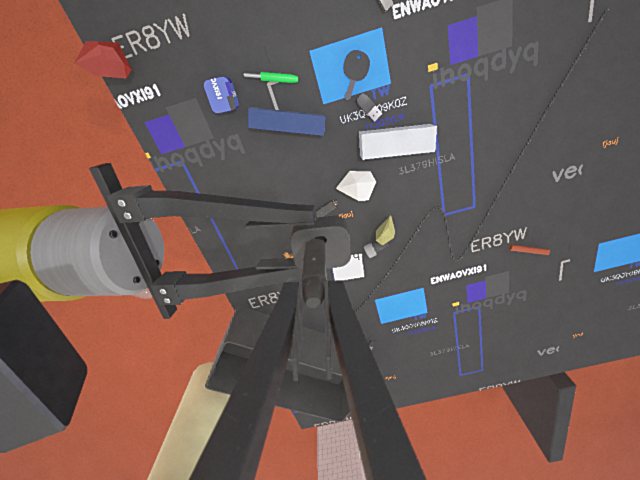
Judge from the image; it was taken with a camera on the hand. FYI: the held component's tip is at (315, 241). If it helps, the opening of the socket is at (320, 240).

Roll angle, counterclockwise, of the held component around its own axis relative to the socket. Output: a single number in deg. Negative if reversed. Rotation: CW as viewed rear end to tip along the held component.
0.0
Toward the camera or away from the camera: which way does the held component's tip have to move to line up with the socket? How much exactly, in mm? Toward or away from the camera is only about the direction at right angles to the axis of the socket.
0.7 mm toward
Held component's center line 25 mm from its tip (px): (314, 265)
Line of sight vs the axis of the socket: 27.2°
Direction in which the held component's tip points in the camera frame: [-0.04, -0.48, 0.88]
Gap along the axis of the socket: 0.4 mm
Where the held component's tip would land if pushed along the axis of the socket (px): (315, 241)
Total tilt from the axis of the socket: 0.0°
